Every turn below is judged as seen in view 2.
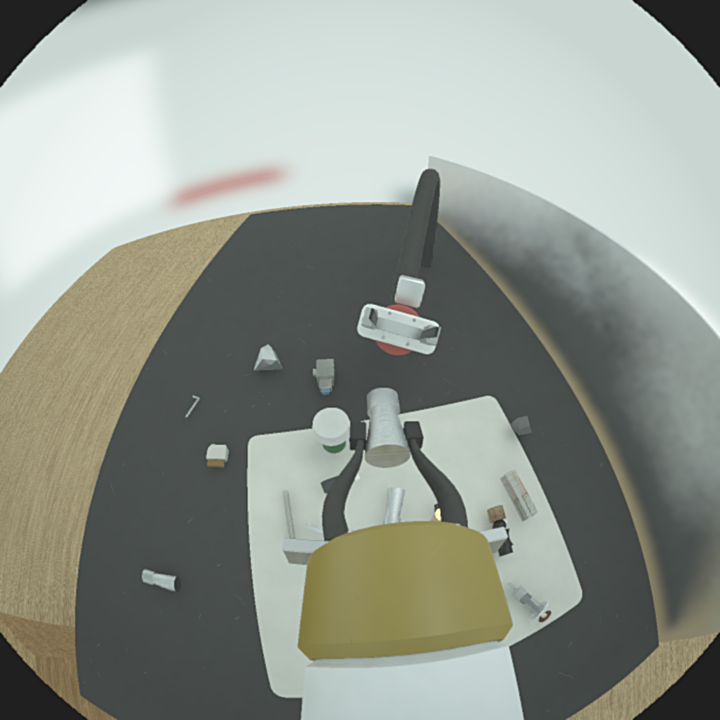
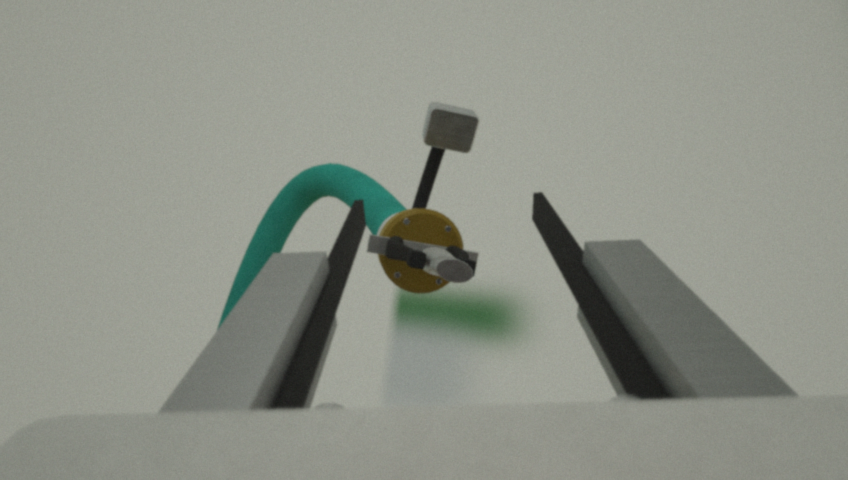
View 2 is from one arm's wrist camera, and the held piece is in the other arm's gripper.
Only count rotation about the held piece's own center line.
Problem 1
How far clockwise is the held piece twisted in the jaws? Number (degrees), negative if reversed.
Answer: 4.9
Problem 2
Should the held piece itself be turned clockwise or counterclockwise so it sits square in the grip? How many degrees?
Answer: counterclockwise, 4.9°
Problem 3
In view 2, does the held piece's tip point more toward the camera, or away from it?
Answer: toward
